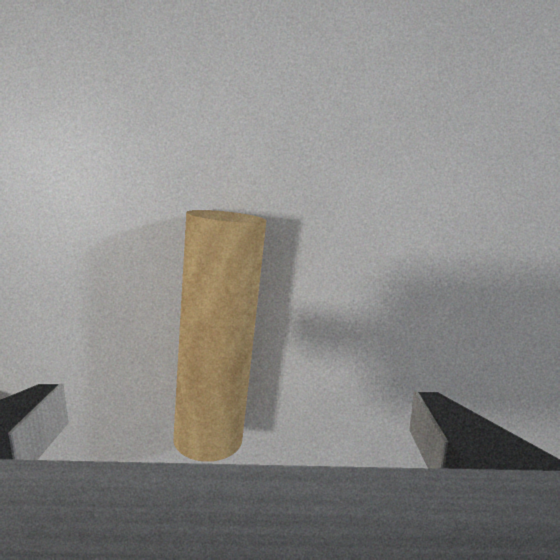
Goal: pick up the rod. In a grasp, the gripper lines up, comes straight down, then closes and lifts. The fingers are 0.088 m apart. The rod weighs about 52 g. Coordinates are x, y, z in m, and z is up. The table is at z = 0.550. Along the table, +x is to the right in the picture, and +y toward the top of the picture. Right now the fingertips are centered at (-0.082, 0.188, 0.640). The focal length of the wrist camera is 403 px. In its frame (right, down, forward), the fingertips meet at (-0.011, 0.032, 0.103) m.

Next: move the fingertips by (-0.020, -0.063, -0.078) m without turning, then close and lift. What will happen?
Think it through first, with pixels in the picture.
Open fingertips: (127, 427) and (309, 431)
Their height above the table: 0.012 m
Way in: clear.
The fingers overlap it by 0.020 m from their tips.
Width at the pads: 0.032 m
Once gripped, the pads press on it head-on.
Weight: about 52 g
Center of mass: (216, 335), 0.051 m horizontally from the middle of where it's gripped
The pads can hold that.
Answer: It's held firmly, and lifts cleanly.

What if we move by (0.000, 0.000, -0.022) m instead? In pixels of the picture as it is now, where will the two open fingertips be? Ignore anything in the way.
(103, 363) and (389, 369)

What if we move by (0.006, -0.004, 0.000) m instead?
(92, 415) and (434, 422)

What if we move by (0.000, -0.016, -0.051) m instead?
(140, 365) and (367, 369)
